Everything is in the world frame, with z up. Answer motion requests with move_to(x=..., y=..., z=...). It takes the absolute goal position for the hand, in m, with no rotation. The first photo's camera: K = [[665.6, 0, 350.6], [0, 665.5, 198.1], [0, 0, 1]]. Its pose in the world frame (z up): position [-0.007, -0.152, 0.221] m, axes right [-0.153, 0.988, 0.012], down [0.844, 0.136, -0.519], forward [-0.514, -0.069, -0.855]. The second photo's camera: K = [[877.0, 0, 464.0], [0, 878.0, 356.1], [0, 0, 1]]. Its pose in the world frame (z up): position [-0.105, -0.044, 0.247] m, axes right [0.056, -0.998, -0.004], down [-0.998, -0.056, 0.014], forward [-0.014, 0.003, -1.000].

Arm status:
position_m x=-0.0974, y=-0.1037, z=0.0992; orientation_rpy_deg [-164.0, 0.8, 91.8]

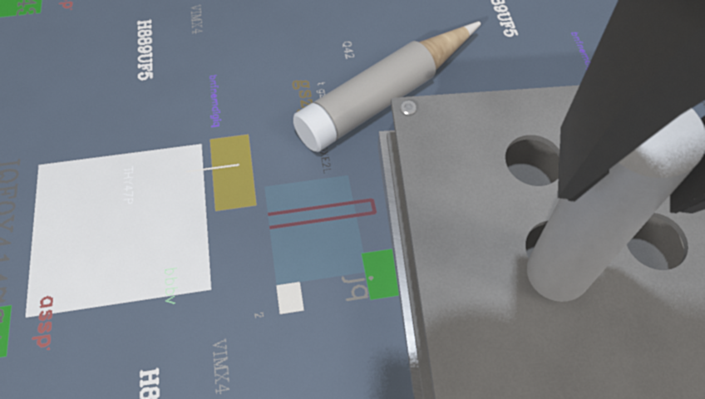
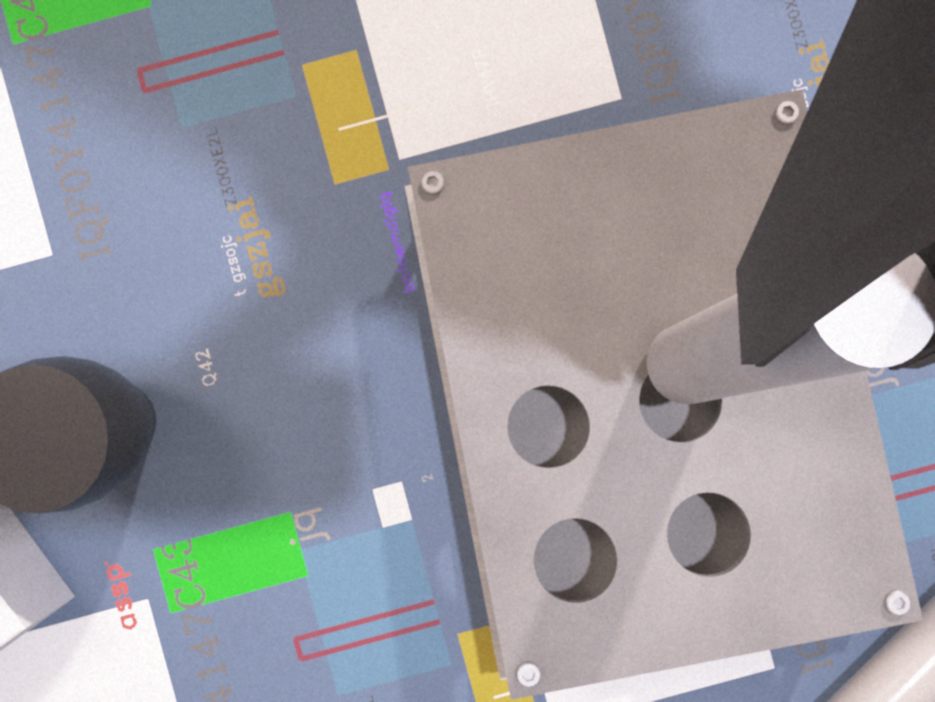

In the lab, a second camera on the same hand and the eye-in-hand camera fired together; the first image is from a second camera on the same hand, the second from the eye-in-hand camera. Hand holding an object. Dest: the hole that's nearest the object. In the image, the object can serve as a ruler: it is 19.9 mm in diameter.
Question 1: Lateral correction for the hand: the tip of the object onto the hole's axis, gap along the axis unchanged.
move_to(x=-0.1065, y=-0.1034, z=0.0999)
